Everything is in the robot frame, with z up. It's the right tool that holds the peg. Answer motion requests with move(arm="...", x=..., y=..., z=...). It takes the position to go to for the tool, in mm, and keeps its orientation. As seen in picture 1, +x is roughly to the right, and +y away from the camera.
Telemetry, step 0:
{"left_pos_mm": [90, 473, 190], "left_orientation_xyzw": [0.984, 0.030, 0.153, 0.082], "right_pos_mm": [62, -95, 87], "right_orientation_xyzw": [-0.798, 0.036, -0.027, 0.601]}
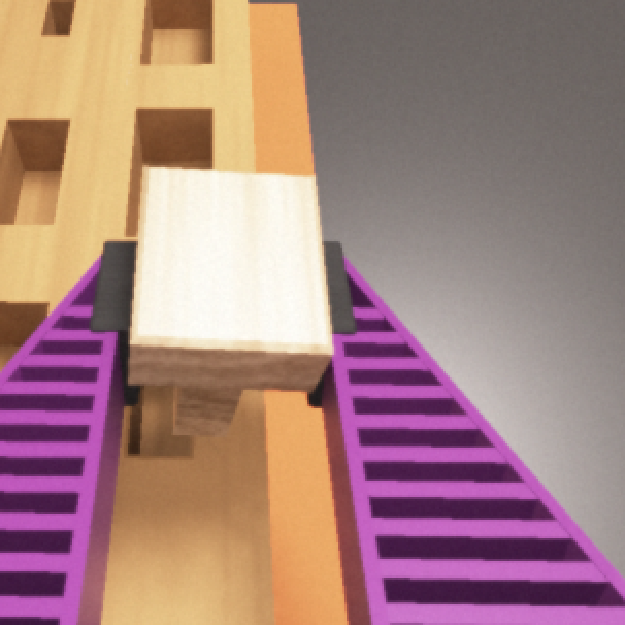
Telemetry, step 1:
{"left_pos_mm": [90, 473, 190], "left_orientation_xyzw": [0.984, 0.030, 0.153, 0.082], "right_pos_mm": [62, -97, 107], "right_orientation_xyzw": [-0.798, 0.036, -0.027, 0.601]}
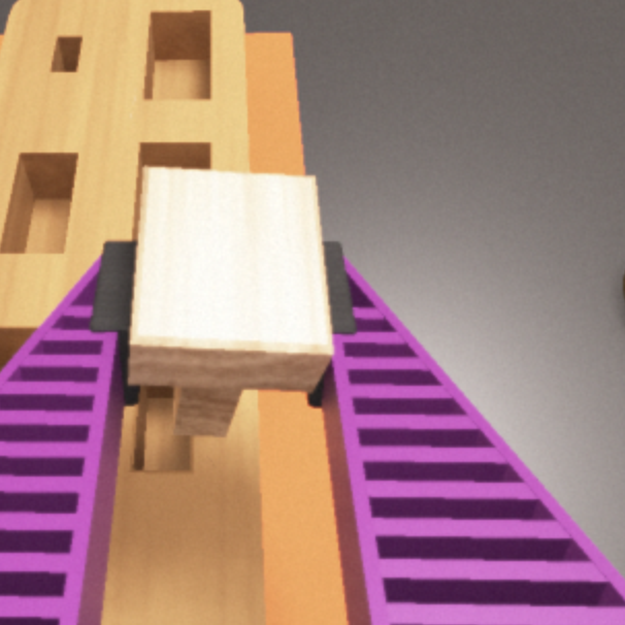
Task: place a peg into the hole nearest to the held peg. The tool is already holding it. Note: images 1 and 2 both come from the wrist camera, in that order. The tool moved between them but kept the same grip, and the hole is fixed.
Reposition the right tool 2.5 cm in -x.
move(arm="right", x=37, y=-97, z=107)
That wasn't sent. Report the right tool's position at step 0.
[62, -95, 87]
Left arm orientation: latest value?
[0.984, 0.030, 0.153, 0.082]
